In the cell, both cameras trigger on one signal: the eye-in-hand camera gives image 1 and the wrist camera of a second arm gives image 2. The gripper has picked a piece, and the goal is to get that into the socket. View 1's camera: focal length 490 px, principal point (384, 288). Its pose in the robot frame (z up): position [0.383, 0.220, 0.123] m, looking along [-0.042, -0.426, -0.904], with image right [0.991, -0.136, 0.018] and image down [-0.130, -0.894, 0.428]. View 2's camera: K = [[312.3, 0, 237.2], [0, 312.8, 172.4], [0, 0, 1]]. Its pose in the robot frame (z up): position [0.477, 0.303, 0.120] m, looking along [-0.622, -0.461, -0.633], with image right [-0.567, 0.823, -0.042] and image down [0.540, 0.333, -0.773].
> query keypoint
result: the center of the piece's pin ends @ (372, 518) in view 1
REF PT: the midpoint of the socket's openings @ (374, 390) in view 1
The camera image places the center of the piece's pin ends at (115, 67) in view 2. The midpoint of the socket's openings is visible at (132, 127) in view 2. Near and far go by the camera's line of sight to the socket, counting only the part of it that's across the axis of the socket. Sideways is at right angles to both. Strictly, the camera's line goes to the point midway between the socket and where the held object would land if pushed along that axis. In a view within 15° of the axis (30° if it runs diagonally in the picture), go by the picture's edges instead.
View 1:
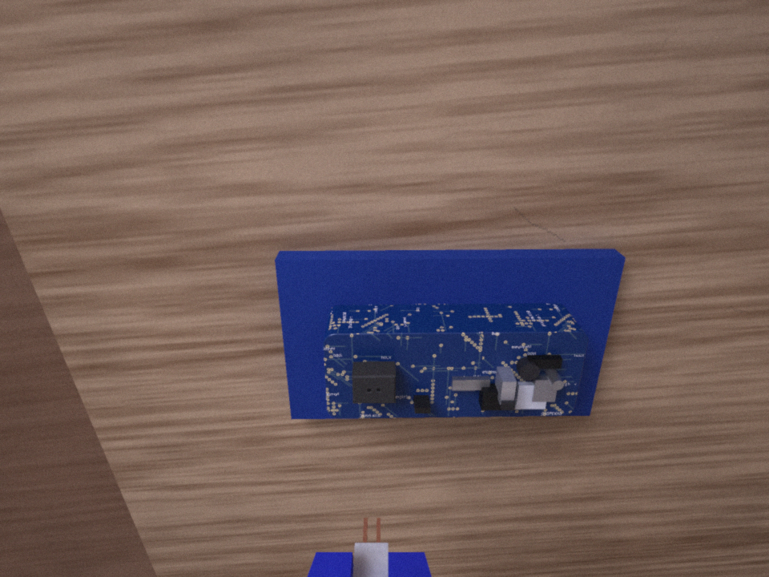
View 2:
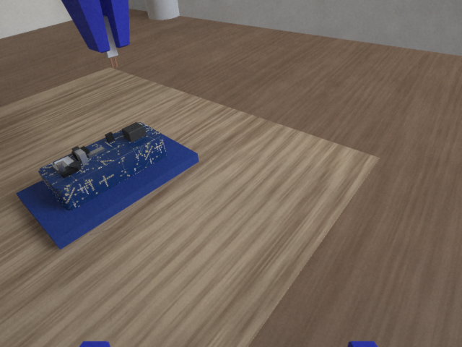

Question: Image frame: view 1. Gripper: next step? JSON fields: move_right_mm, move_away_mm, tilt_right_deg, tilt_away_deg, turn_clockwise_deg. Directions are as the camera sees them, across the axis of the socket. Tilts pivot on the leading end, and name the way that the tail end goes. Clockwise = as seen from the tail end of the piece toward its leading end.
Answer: {"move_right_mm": 0.3, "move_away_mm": -0.5, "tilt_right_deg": 1, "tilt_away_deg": -2, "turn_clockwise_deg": 0}
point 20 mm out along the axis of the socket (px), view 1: (374, 443)
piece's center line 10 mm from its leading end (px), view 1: (371, 568)
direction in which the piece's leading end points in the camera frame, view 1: [0.00, -0.46, 0.89]
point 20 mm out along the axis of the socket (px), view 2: (124, 99)
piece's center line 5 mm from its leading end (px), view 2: (112, 58)
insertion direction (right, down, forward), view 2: [0.04, 0.77, 0.63]
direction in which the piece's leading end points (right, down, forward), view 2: [0.06, 0.80, 0.60]
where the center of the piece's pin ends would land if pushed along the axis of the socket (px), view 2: (132, 126)
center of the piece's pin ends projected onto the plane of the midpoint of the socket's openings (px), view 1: (372, 391)
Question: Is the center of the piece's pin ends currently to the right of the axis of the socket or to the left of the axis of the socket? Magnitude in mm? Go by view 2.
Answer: 0.1 mm right
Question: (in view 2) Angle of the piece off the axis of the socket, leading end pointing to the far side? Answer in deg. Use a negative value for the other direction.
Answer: -3
